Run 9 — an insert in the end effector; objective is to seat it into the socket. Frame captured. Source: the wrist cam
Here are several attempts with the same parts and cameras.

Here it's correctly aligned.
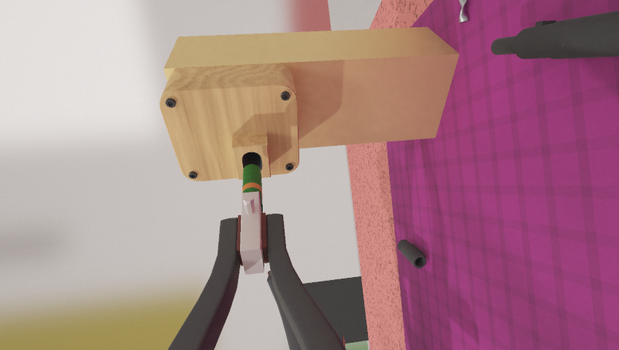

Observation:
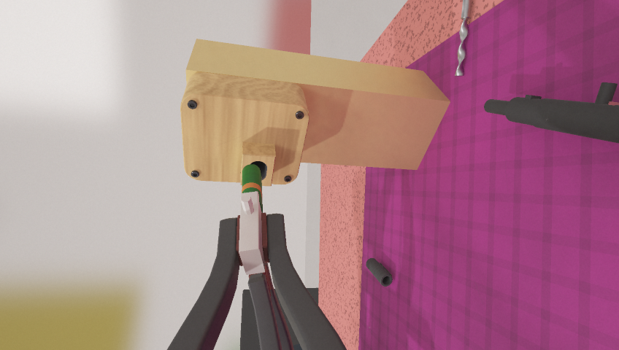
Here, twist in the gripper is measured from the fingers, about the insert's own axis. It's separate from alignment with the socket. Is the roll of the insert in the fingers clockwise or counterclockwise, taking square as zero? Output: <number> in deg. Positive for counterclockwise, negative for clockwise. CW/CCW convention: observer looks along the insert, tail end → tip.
+3
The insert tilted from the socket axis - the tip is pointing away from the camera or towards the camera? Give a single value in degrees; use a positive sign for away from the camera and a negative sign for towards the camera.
0
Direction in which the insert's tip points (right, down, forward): [-0.15, -0.65, 0.74]

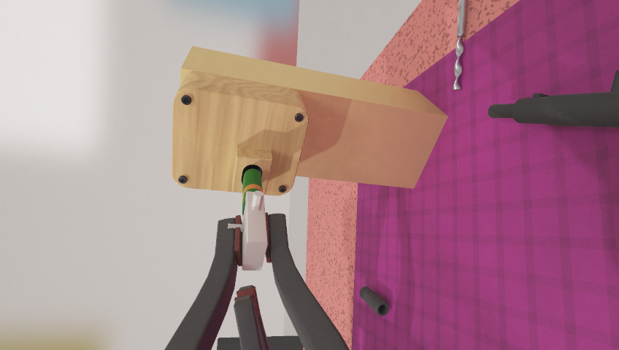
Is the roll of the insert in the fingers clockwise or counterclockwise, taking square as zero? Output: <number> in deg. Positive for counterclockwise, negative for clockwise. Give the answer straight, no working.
-15
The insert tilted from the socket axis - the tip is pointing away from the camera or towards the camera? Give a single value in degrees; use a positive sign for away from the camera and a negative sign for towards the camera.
0
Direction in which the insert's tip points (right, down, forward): [-0.18, -0.56, 0.81]

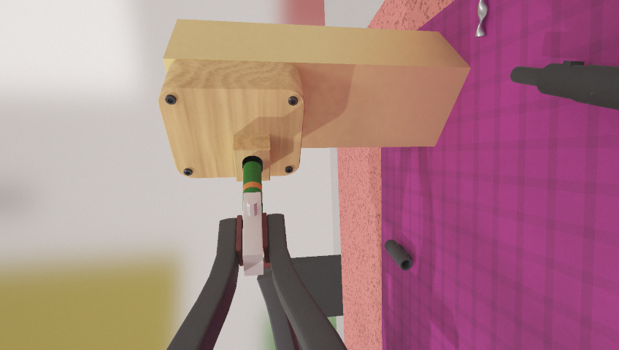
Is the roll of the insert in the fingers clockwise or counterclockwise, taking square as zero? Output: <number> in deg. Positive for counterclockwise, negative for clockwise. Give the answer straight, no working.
-5
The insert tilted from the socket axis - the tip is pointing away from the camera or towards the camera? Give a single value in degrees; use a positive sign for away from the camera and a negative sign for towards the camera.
0
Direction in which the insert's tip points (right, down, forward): [-0.14, -0.71, 0.69]

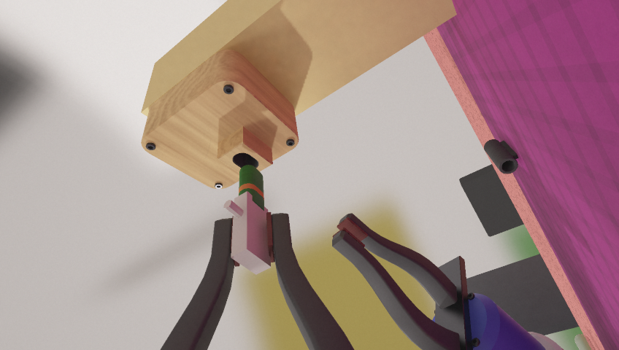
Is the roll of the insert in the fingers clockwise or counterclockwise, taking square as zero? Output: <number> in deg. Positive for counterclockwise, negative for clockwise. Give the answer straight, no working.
+31
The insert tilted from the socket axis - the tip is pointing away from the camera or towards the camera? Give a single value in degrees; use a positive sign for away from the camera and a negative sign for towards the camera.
+10
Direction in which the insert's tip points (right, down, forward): [-0.15, -0.65, 0.74]

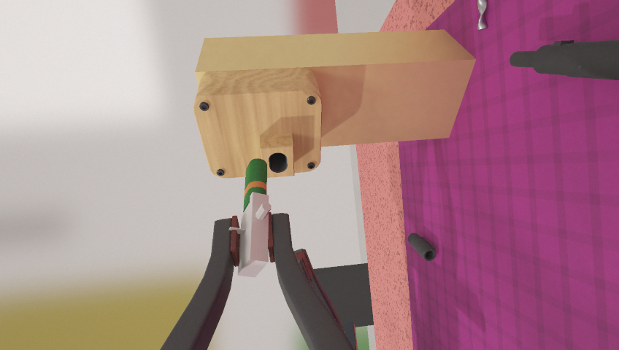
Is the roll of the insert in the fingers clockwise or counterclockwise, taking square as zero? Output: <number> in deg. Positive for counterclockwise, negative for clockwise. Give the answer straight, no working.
-25
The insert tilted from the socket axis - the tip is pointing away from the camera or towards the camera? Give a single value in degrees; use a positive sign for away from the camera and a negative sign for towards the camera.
-8
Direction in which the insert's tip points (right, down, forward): [-0.08, -0.78, 0.62]

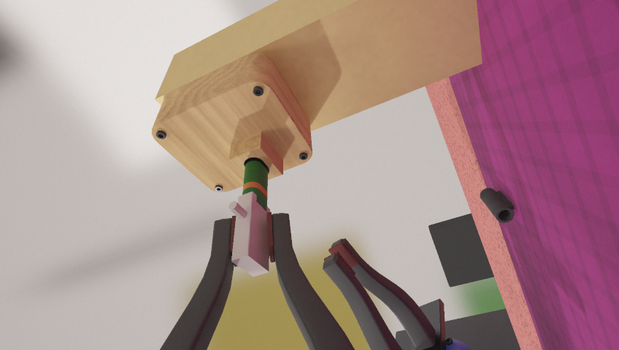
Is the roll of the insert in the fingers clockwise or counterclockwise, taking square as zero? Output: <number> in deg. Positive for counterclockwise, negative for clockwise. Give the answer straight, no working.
+26
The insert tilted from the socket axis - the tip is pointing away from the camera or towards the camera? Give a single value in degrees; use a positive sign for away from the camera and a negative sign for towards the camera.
0
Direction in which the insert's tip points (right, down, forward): [-0.08, -0.74, 0.67]

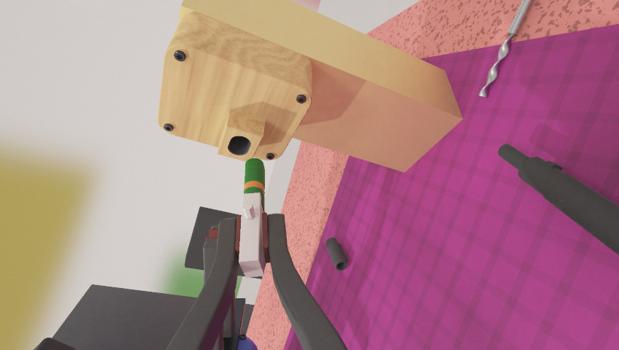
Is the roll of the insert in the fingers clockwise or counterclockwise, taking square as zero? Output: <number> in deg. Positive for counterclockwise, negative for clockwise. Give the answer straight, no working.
+3
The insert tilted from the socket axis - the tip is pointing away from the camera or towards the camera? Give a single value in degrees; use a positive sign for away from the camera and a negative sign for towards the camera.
+2
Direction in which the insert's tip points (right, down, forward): [-0.09, -0.79, 0.61]
